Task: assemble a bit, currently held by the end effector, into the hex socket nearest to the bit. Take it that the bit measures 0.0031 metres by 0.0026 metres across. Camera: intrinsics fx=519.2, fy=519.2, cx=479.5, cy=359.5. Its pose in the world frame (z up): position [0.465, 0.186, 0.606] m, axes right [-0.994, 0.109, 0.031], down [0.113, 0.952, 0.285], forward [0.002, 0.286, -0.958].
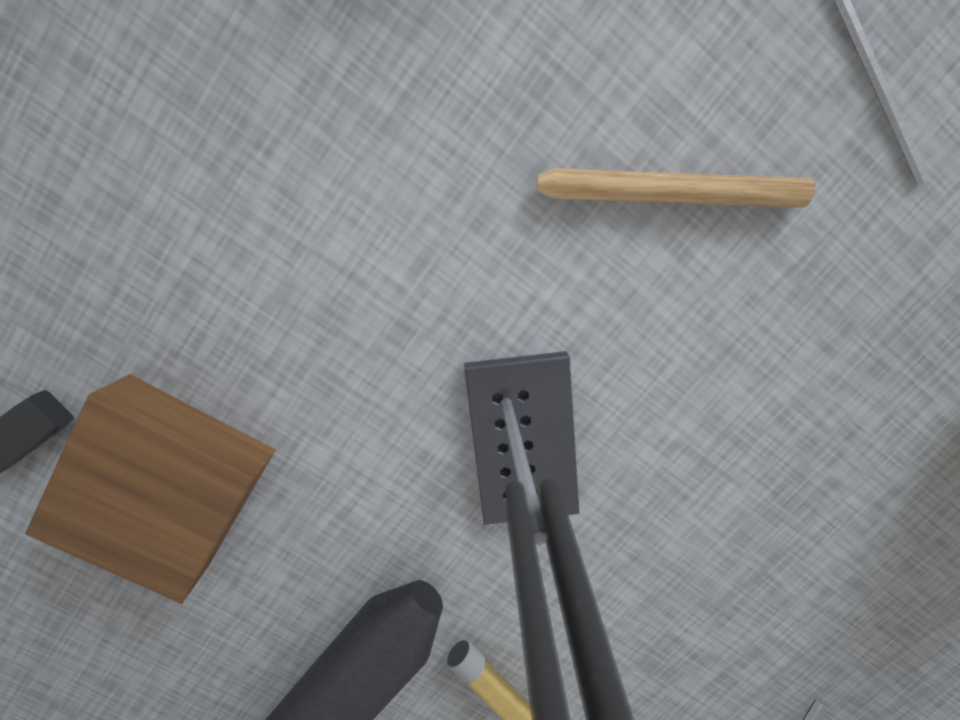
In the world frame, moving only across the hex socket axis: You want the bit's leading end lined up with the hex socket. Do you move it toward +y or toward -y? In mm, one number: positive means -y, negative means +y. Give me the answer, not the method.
0.1

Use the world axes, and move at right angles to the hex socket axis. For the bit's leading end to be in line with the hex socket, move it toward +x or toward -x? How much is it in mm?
+x, 2.2 mm

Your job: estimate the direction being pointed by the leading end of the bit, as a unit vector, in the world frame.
[0.01, 0.01, -1.00]

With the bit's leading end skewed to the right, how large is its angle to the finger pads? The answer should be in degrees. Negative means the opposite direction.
-0.9

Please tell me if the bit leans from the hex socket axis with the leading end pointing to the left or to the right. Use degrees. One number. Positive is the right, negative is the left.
-0.5

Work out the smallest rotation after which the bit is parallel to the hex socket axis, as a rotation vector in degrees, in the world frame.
[-1, 0, 0]
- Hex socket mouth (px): (497, 398)
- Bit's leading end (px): (506, 402)
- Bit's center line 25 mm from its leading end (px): (515, 438)
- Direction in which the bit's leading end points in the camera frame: [-0.04, -0.27, 0.96]
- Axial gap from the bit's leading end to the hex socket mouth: 3.8 mm
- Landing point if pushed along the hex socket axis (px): (505, 398)
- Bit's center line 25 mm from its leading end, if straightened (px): (514, 439)
